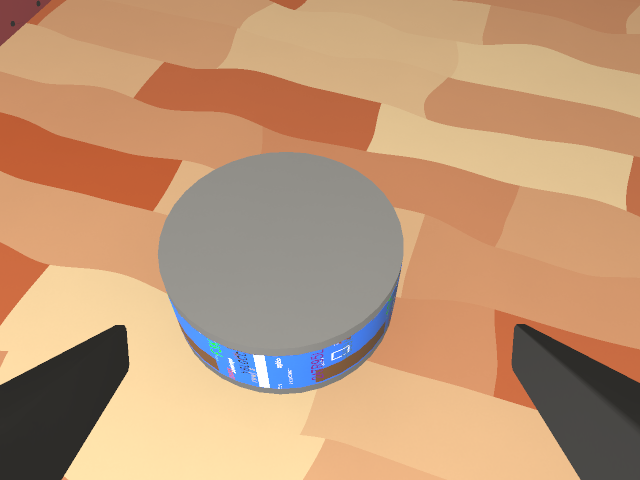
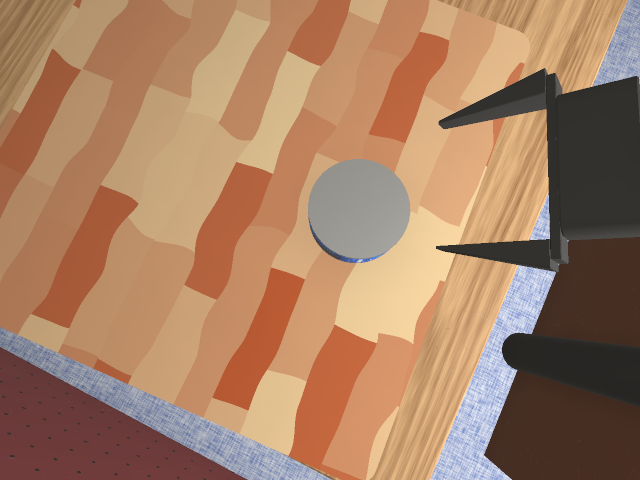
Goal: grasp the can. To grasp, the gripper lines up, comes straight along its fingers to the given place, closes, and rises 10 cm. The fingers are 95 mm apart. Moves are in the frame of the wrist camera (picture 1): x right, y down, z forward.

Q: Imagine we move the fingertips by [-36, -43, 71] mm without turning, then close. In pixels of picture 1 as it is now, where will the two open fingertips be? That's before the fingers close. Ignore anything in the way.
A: [91, 195] and [350, 194]

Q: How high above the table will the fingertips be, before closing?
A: 36 mm

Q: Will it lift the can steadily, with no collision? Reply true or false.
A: false

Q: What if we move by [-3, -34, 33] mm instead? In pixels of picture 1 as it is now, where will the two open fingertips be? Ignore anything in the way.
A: [153, 215] and [467, 214]
